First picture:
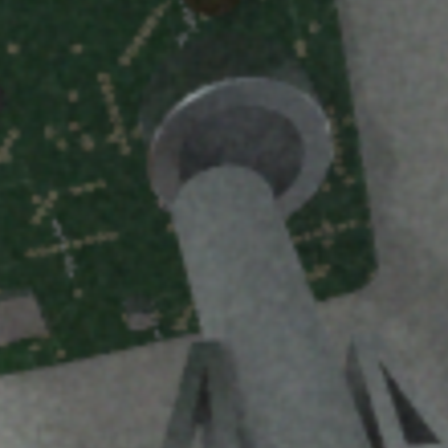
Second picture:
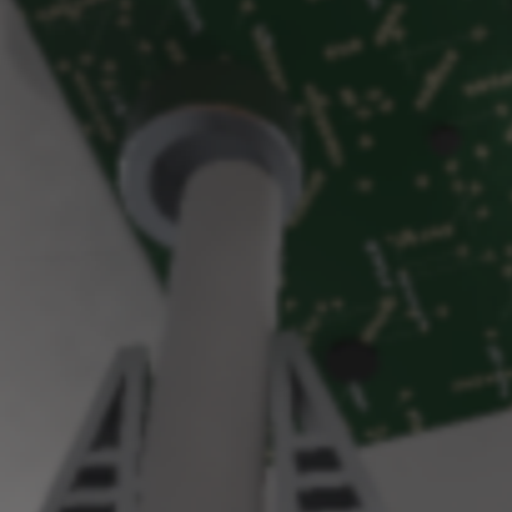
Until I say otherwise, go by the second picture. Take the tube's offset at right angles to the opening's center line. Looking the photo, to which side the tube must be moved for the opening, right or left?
Left

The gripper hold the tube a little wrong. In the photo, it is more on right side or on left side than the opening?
Right side

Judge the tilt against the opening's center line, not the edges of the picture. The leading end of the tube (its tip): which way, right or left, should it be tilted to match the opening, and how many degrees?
Left, 2°

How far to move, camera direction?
2 mm away from the camera.

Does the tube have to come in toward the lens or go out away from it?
out
